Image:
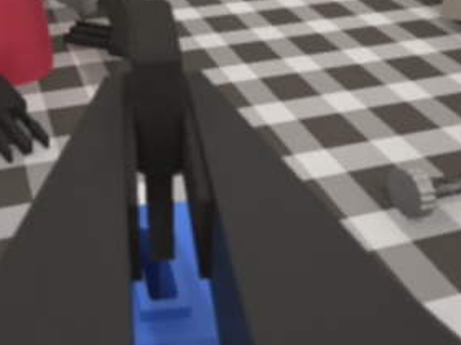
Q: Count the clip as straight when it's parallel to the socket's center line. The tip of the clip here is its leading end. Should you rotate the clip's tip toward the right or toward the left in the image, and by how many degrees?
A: Toward the left, 4°
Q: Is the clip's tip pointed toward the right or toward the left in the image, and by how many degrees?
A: Toward the right, 4°
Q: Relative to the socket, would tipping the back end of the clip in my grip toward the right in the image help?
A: Yes
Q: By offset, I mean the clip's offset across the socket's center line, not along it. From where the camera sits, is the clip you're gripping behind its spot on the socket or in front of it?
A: In front
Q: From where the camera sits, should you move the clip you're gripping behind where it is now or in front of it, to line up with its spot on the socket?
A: Behind
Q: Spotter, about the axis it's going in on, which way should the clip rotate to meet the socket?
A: Counterclockwise
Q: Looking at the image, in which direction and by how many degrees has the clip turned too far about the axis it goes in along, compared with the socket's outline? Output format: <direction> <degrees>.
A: clockwise 6
